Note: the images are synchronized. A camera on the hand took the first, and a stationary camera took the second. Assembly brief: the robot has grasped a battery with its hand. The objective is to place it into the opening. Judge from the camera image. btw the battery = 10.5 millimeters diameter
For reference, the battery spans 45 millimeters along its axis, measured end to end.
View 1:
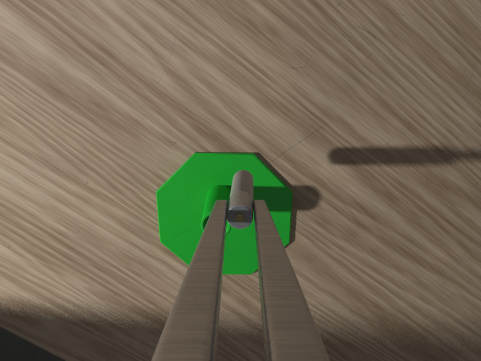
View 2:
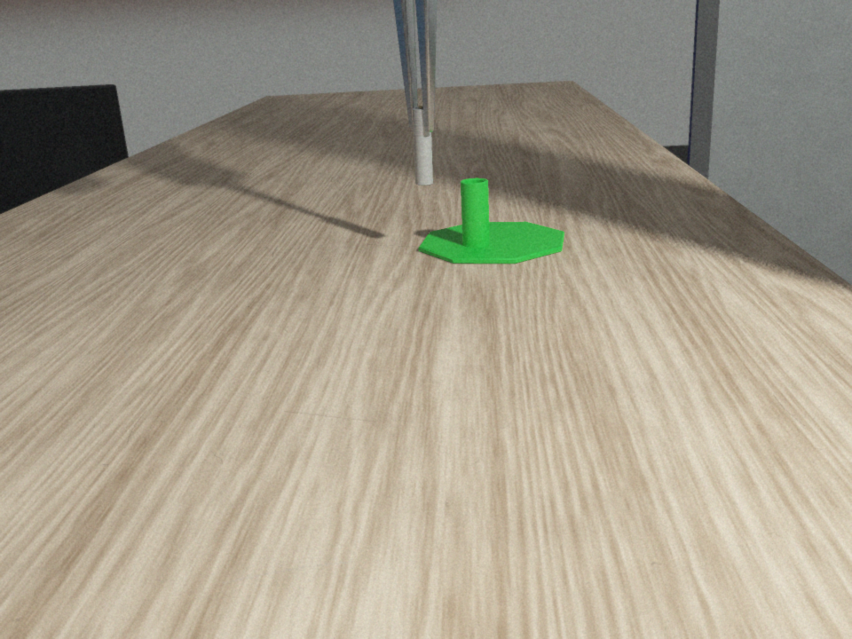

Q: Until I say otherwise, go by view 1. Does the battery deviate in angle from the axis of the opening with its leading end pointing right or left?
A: right
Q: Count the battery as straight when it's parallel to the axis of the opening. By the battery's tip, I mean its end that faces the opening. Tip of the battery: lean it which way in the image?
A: Left
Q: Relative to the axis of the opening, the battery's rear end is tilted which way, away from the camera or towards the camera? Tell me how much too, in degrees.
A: 0.0°
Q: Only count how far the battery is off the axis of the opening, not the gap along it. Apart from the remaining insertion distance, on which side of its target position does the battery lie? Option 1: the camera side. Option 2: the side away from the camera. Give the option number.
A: 1
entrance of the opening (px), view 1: (215, 225)
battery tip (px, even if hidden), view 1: (243, 179)
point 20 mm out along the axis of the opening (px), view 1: (213, 244)
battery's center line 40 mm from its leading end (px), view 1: (240, 213)
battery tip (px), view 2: (424, 183)
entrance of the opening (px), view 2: (474, 180)
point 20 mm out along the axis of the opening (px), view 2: (473, 146)
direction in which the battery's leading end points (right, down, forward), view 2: [0.03, 0.92, 0.38]
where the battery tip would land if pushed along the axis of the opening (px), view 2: (424, 184)
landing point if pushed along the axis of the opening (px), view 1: (243, 179)
